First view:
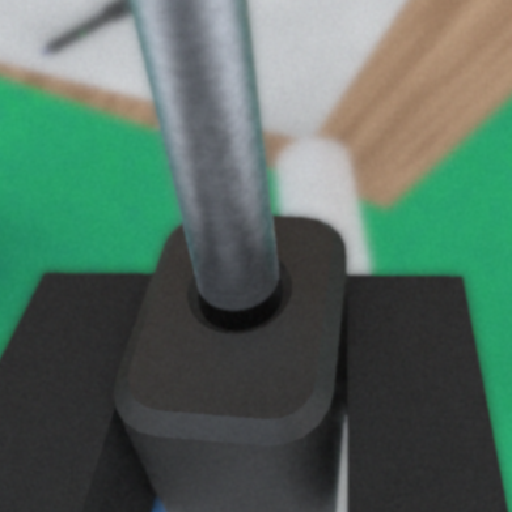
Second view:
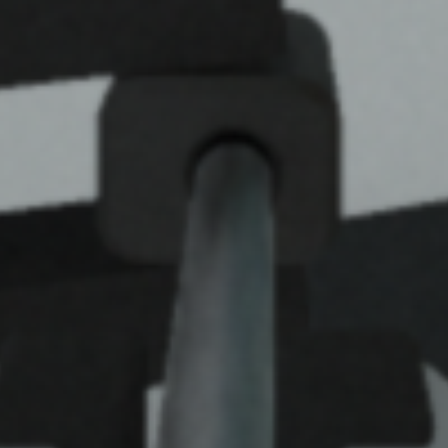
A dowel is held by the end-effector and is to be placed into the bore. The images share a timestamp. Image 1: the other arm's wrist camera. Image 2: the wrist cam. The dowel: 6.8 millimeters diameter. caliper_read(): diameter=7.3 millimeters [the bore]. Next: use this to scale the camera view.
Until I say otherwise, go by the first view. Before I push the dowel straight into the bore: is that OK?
Yes. It's lined up and straight, so guide it straight in.
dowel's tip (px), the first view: (238, 275)
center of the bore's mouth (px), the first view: (239, 288)
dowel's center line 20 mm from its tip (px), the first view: (204, 84)
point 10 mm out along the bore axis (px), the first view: (225, 209)
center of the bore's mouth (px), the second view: (233, 174)
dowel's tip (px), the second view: (233, 183)
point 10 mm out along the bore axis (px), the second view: (230, 221)
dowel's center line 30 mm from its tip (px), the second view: (220, 366)
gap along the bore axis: 2 mm
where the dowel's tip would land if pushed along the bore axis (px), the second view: (233, 175)
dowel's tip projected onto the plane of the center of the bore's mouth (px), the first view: (240, 288)
